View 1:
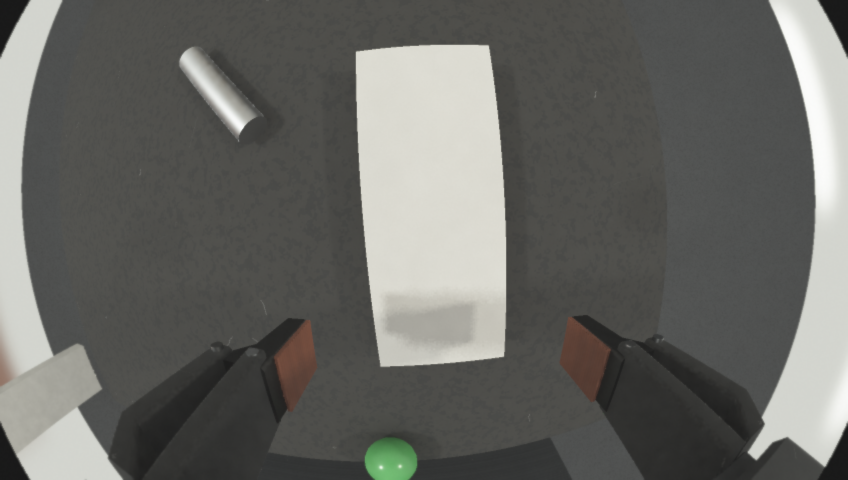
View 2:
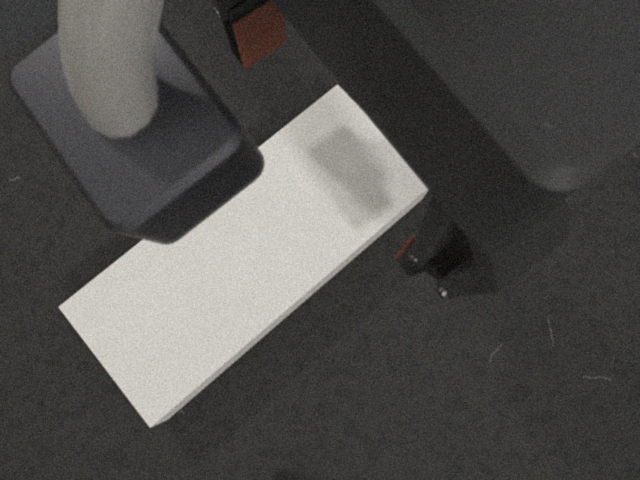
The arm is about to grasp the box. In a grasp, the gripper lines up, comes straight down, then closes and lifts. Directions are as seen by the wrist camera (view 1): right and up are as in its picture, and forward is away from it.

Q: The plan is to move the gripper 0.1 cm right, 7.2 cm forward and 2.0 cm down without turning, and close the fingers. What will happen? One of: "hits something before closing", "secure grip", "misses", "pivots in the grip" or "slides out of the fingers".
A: secure grip
